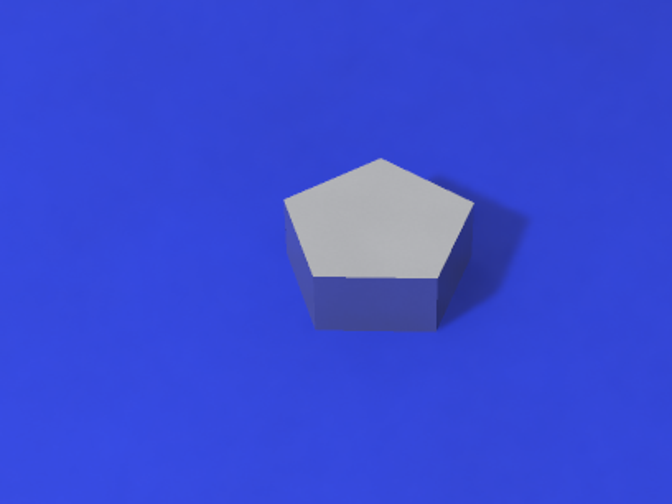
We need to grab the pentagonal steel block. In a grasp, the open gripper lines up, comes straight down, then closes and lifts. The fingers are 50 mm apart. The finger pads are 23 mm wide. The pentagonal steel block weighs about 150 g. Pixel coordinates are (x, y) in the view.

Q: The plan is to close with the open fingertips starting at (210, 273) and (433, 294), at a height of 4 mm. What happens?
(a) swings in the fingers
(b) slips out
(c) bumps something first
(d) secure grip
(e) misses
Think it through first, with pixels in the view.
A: Way in: a finger hits the pentagonal steel block at (448, 220).
Answer: c
